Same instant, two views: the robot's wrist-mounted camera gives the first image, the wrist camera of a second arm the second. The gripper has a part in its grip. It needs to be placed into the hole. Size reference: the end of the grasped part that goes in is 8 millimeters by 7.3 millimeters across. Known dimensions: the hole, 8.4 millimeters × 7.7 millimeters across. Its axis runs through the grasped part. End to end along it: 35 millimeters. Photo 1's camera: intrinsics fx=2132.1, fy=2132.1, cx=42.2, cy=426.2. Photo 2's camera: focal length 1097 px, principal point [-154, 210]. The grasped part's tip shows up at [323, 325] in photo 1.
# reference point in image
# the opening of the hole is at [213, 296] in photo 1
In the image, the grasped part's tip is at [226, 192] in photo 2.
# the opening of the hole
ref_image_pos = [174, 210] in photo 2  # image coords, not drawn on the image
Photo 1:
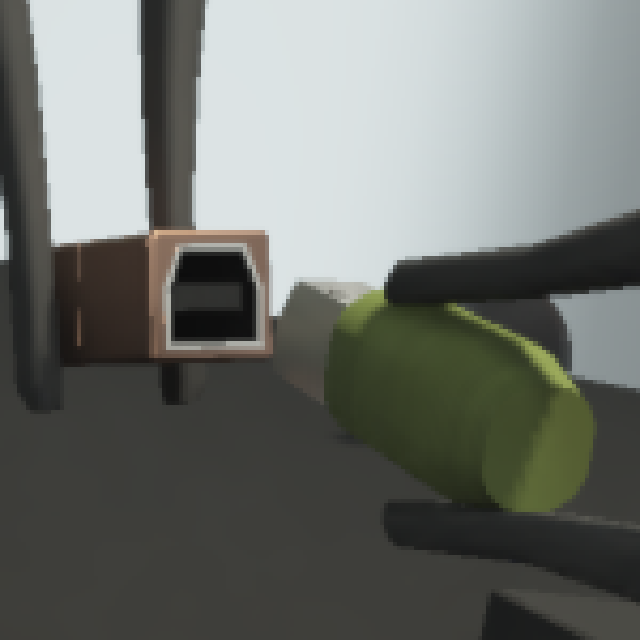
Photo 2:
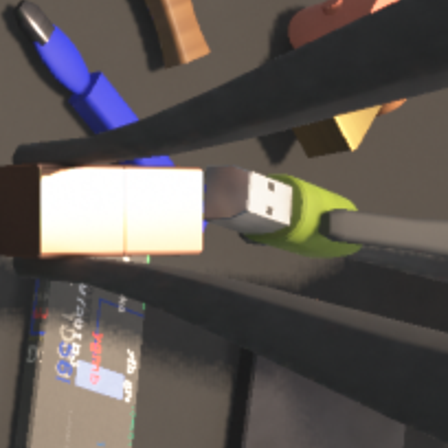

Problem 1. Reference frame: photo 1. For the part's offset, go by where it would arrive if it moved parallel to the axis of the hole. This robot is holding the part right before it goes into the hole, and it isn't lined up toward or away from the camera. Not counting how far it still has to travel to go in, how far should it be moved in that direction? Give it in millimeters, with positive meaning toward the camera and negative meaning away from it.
+2.6 mm

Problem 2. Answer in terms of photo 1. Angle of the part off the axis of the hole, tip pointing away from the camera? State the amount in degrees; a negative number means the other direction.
11

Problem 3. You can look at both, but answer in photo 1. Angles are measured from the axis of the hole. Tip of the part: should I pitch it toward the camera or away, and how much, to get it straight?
Toward, 11°

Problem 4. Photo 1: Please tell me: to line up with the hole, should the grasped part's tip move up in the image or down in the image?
up

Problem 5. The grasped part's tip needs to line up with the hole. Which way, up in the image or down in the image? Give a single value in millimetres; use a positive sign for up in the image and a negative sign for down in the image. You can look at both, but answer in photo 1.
2.9

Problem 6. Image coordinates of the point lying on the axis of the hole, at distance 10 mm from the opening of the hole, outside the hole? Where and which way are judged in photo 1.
[278, 291]

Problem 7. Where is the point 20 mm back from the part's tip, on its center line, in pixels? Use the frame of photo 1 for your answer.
[434, 389]

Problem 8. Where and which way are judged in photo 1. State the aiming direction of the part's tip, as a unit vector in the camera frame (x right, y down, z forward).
[-0.27, -0.27, 0.93]

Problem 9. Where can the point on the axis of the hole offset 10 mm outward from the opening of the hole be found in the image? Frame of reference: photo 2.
[229, 210]

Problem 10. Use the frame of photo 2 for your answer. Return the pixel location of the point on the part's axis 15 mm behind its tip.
[278, 210]

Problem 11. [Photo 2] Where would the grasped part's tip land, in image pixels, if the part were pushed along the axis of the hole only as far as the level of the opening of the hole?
[160, 191]

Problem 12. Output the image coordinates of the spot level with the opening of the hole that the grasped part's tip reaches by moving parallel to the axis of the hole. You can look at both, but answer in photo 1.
[242, 329]

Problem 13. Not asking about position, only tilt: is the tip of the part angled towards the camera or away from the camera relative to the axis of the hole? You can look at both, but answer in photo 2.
towards

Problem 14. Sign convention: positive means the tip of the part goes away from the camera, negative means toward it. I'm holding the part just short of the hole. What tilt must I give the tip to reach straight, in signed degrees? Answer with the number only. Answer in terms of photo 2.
14
